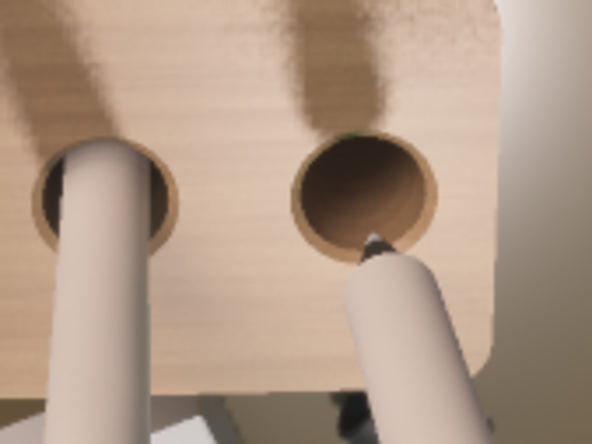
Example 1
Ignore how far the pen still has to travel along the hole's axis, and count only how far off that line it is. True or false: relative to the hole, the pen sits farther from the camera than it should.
False
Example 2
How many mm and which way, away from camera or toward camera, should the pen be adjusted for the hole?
1 mm away from the camera.
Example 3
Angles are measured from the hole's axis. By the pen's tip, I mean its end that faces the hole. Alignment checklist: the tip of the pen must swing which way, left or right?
right
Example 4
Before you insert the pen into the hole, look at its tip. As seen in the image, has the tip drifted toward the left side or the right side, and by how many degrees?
The left side, 2.1 degrees
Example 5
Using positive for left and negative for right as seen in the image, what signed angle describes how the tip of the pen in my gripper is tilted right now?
2.1°
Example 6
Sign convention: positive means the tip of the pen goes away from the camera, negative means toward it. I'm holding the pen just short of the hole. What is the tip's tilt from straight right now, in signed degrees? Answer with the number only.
1.6
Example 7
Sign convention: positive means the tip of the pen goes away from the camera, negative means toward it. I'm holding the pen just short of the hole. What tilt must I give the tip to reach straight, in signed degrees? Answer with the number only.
-1.6
